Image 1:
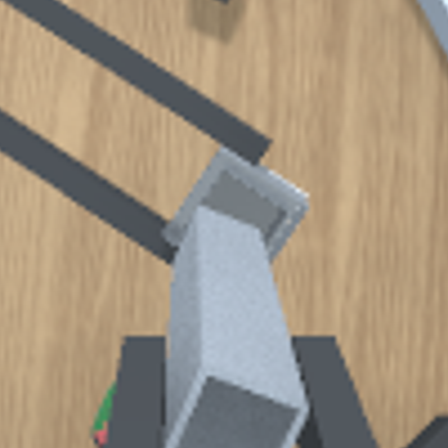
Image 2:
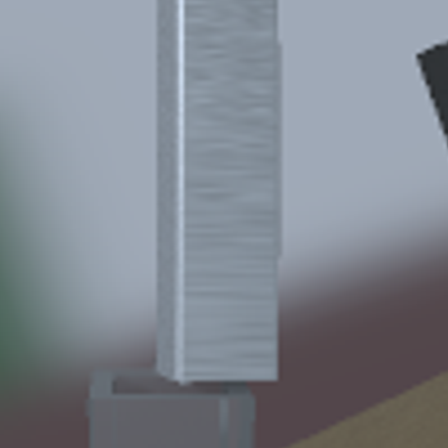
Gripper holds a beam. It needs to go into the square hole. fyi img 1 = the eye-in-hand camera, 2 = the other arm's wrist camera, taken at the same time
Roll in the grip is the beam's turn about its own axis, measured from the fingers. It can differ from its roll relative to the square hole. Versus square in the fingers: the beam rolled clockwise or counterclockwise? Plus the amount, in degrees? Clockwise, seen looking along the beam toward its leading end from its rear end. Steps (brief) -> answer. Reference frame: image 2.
Across its leading end, its midline runs from (165, 377) to (263, 375)
Square in the fingers, that would run from (173, 378) to (254, 374)
So it's rolled about 22° clockwise
Final answer: clockwise, 22 deg
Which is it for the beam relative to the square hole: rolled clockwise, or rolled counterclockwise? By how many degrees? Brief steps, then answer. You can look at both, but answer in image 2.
Across its leading end, its midline runs from (165, 377) to (263, 375)
Matched to the square hole, that would run from (163, 376) to (265, 376)
So it's rolled about 11° counterclockwise
Final answer: counterclockwise, 11 deg
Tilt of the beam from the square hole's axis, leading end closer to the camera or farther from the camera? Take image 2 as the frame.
closer
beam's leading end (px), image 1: (216, 249)
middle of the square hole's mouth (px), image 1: (234, 223)
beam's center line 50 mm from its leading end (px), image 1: (222, 311)
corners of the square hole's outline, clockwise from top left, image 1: (224, 170), (288, 212), (245, 275), (181, 233)
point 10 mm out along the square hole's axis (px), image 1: (233, 230)
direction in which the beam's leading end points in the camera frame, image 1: [0.01, -0.24, 0.97]
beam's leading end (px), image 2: (214, 376)
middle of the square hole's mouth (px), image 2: (169, 383)
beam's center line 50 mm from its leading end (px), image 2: (216, 37)
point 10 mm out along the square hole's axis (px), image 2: (169, 316)
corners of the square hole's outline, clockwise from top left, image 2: (113, 374), (220, 374), (229, 394), (112, 394)
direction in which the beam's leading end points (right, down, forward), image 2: [0.00, 0.99, 0.12]
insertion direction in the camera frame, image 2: [0.00, 0.98, 0.21]
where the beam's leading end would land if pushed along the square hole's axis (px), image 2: (214, 384)
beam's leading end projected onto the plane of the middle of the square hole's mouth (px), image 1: (216, 248)
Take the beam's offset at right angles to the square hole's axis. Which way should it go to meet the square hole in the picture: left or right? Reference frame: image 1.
Right
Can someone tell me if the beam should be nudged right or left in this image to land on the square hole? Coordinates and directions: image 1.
It should be nudged right.
